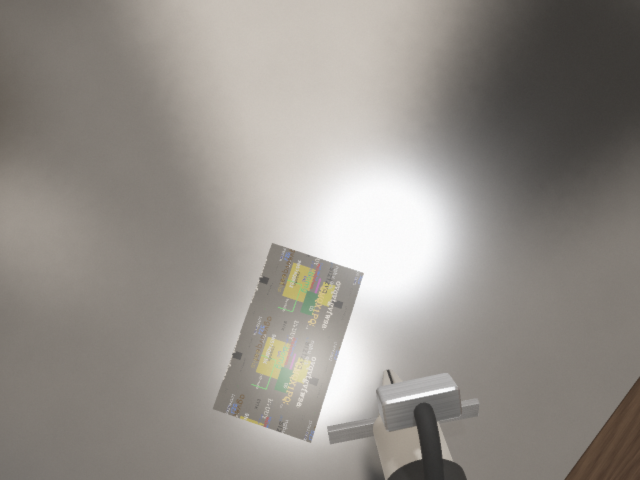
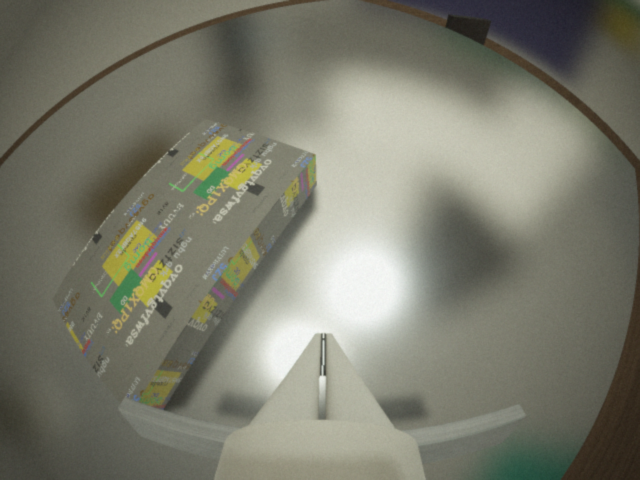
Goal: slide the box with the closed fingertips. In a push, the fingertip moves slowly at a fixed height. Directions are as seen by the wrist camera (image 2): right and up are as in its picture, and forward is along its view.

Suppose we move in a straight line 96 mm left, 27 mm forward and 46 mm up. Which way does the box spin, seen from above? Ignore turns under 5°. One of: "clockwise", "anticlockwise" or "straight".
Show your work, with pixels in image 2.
The push goes from (323, 335) to (162, 234).
In image 2, it goes mostly left.
The center of mass is at (172, 240). Projected to the push's height, it's at (177, 245).
The push's line passes through the center of mass.
Pushing left, through the center of mass, slides it with almost no turn.
Answer: straight

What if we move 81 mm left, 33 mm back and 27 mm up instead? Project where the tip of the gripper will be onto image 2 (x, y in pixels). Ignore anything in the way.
(115, 280)
